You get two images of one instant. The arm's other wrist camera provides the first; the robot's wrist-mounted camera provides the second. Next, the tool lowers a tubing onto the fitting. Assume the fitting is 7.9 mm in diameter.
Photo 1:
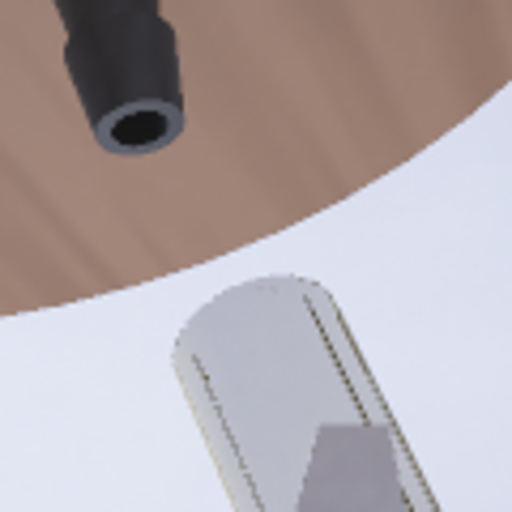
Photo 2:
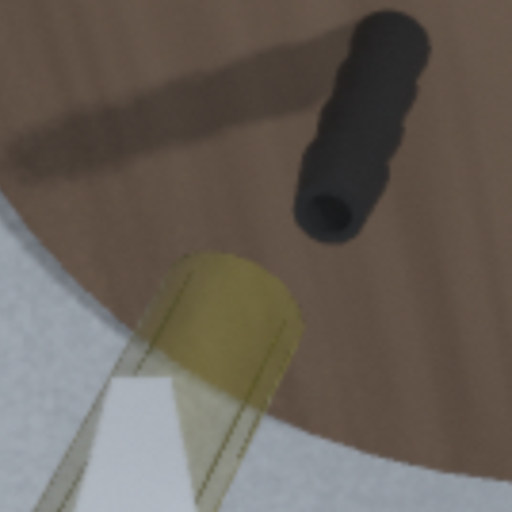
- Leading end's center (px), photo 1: [254, 335]
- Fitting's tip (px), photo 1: [140, 128]
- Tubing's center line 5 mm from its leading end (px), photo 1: [281, 391]
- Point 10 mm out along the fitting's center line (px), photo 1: [171, 251]
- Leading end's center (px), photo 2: [235, 303]
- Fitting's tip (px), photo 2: [328, 214]
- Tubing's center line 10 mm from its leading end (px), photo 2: [184, 400]
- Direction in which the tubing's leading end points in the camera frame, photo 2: [0.38, -0.69, 0.62]
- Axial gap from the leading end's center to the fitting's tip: 16 mm
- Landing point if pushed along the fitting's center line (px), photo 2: [283, 186]
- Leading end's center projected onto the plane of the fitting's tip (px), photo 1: [200, 133]
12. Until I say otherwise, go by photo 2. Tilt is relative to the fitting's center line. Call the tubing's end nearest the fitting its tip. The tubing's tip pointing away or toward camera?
toward
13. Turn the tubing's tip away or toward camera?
away
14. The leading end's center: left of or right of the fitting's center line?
Left
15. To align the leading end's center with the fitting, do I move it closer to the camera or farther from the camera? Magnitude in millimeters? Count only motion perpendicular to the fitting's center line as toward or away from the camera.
1 mm farther
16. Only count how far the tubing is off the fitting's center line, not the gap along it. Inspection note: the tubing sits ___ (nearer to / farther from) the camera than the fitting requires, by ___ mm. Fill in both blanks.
Nearer to, 1 mm
